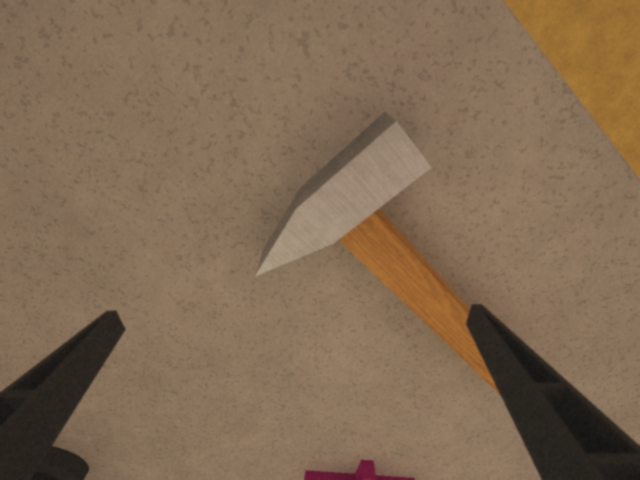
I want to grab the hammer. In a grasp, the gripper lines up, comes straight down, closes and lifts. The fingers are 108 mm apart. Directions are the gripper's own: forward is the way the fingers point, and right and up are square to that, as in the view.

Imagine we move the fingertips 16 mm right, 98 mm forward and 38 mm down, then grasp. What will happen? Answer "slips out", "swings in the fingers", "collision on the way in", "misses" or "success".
slips out

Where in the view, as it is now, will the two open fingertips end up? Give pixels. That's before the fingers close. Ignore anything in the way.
[250, 250] and [416, 247]
